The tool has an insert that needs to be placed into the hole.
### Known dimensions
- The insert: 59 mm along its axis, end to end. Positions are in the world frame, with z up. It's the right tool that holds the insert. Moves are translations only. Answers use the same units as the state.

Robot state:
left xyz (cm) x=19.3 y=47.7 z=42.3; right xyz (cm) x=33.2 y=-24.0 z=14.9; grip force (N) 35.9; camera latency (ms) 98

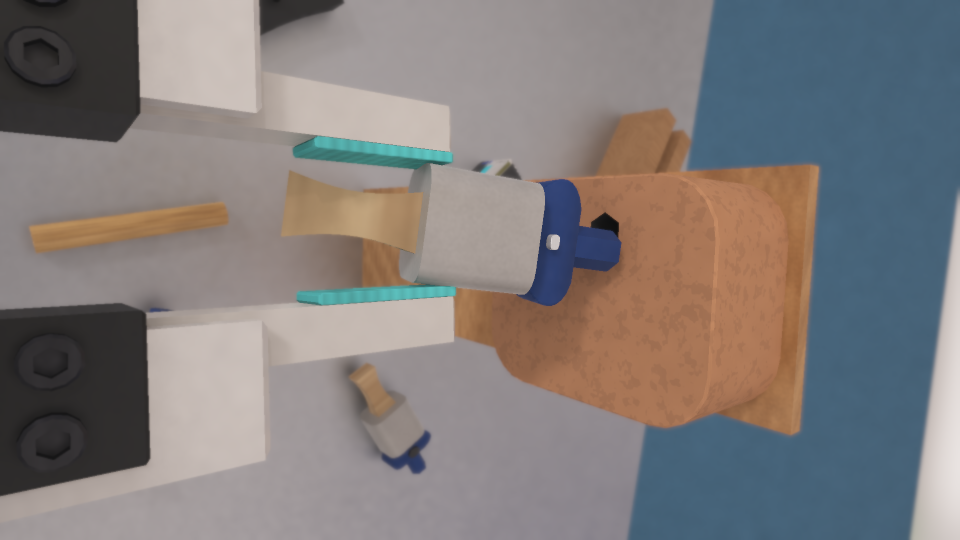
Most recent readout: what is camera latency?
98 ms
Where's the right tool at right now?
x=33.2 y=-24.0 z=14.9
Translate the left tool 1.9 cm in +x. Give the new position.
x=21.2 y=47.7 z=42.3
